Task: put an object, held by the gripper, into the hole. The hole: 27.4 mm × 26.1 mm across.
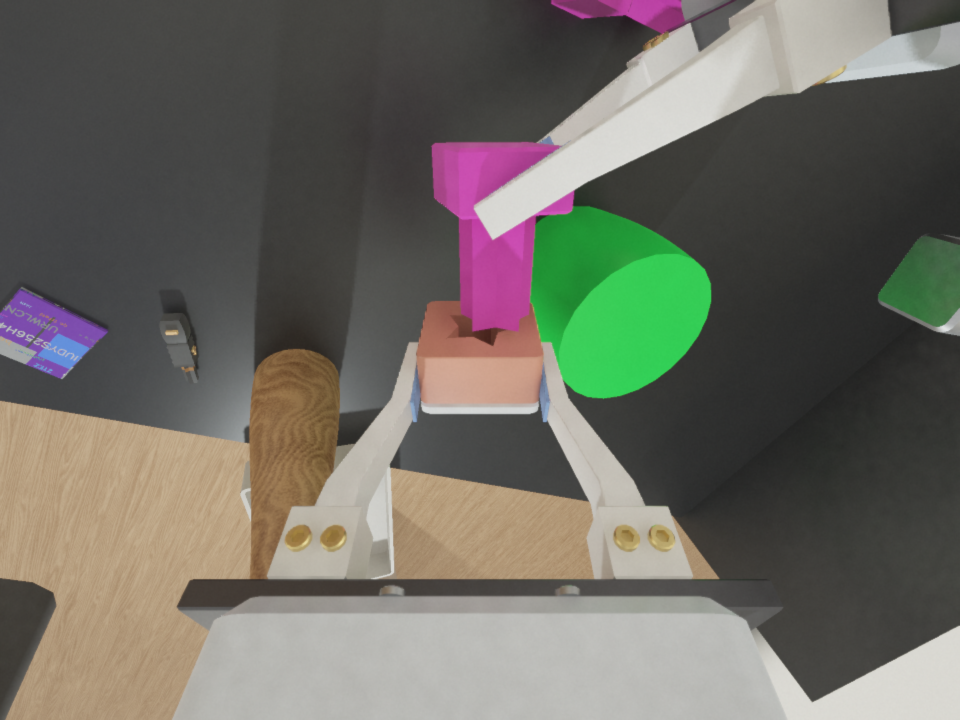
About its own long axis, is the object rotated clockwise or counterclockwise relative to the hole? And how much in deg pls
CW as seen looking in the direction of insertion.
17° counterclockwise
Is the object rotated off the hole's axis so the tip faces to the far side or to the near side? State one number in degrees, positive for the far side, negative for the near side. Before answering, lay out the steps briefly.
Tip at (495, 318)
50 mm back along its center line: (498, 170)
If it were straight, that would be at (498, 172)
The difference has a component of 2.7 px to the far side
At about 0.63 px/mm, that's 2.7 / 0.63 = 4.3 mm
Its tail end leans asin(4.3 / 50) = 5° that way, so its tip points to the near side
Final answer: -5
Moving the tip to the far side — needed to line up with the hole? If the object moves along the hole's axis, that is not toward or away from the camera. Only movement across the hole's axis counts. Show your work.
Tip at (495, 318), hole at (480, 326)
Gap along the axis ≈ 1.3 mm
Pushed straight in, it lands at (494, 321)
Its miss has a component of 4.5 px to the far side
Scale that way ≈ 1.35 px/mm
Offset = 4.5 / 1.35 = 3.3 mm
Final answer: no
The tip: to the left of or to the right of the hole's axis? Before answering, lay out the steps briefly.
Tip at (495, 318), hole at (480, 326)
Gap along the axis ≈ 1.3 mm
Pushed straight in, it lands at (494, 321)
Its miss has a component of 14.9 px right
Scale that way ≈ 2.72 px/mm
Offset = 14.9 / 2.72 = 5.5 mm
Final answer: right
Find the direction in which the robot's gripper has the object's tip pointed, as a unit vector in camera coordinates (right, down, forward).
[-0.01, 0.87, 0.50]
